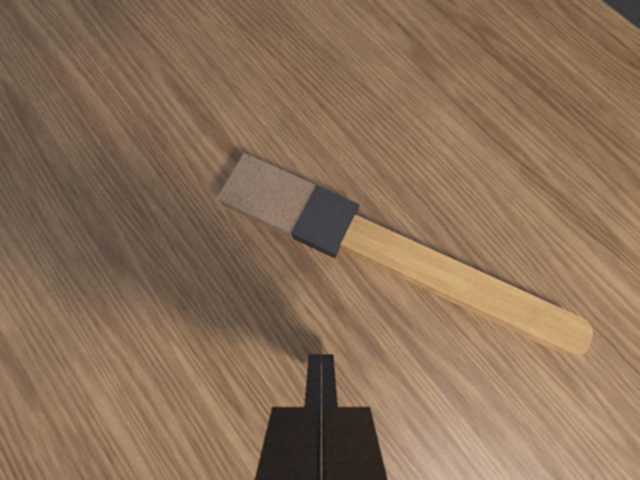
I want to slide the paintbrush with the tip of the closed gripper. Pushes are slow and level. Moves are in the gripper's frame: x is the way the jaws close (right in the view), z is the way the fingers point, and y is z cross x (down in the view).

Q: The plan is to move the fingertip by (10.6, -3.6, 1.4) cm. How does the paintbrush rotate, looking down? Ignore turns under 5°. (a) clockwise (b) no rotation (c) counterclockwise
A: c
